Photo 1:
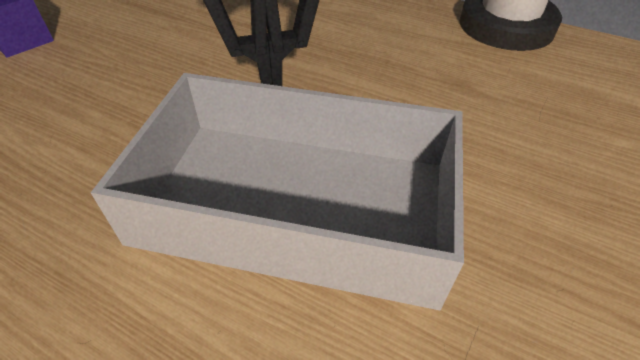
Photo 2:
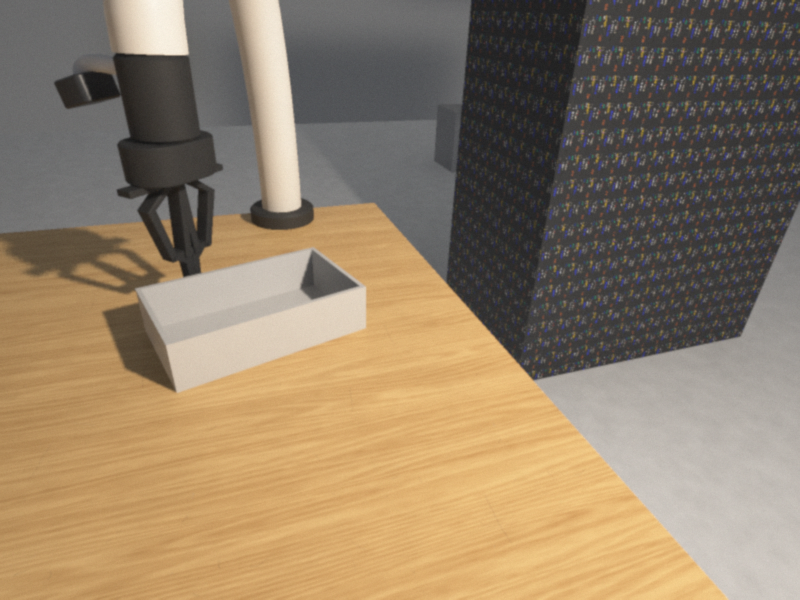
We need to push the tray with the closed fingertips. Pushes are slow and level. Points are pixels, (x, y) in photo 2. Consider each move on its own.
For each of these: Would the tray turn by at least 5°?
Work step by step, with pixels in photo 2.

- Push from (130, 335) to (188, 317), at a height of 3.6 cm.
Center of mass: (256, 315)
The line of the push goes through the center of mass.
That leaves almost no lever to turn it.
Answer: No.

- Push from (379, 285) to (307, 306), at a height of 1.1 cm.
Center of mass: (256, 315)
Looking along the push, its line passes 0.2 cm left of the center of mass.
That leaves almost no lever to turn it.
Answer: No.

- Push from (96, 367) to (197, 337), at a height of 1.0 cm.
Center of mass: (256, 315)
Looking along the push, its line passes 0.2 cm left of the center of mass.
That leaves almost no lever to turn it.
Answer: No.

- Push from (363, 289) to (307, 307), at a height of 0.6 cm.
Center of mass: (256, 315)
Looking along the push, its line passes 0.1 cm right of the center of mass.
That leaves almost no lever to turn it.
Answer: No.
